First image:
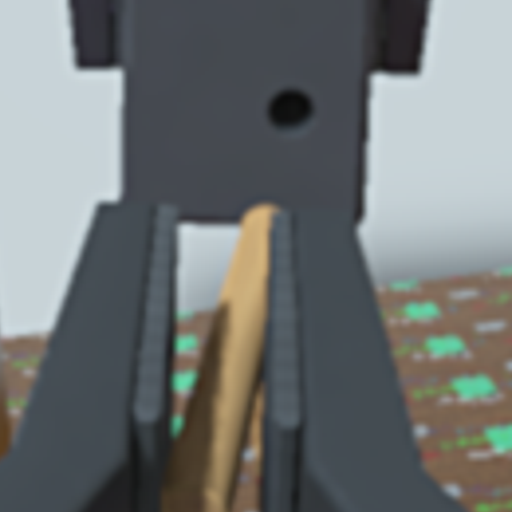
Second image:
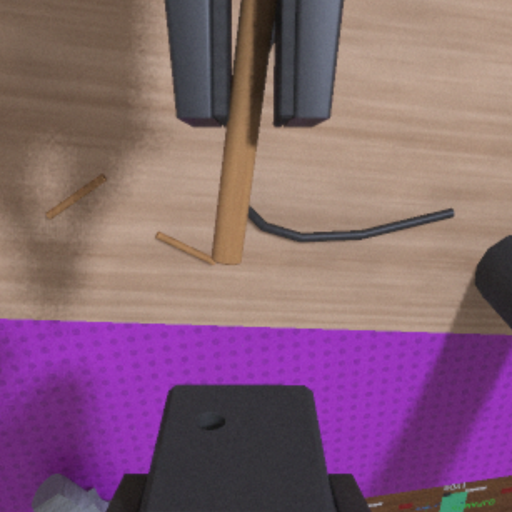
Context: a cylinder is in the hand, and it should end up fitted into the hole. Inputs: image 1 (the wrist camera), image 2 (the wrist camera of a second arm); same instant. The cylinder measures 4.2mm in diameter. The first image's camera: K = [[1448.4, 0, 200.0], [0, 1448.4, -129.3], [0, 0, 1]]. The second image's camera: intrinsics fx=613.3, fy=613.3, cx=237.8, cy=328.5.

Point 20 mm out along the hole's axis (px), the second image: [207, 298]
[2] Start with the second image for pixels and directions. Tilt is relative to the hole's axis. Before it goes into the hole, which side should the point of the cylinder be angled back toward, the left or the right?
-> It should be angled back toward the right.
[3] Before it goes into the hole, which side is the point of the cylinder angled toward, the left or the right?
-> It's angled toward the left.
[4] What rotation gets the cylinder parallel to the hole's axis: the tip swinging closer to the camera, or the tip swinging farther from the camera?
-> Farther
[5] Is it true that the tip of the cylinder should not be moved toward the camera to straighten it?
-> Yes
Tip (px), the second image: [226, 261]
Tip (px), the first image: [268, 230]
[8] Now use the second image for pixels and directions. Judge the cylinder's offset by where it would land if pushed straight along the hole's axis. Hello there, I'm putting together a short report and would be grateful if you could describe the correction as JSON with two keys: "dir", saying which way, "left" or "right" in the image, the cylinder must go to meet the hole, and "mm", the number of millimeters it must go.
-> {"dir": "left", "mm": 2.7}
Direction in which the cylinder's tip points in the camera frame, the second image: [-0.13, 0.92, 0.37]
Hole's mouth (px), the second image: [210, 421]
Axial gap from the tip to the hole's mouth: 24.6 mm
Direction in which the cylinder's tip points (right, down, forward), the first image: [0.16, -0.18, 0.97]
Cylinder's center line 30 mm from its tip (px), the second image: [256, 19]
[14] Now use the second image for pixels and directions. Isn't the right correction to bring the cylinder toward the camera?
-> Yes
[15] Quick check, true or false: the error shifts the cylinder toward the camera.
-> False
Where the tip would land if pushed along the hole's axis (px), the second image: [227, 413]
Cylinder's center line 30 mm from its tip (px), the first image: [211, 440]
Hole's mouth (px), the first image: [291, 112]
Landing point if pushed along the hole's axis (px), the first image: [263, 133]
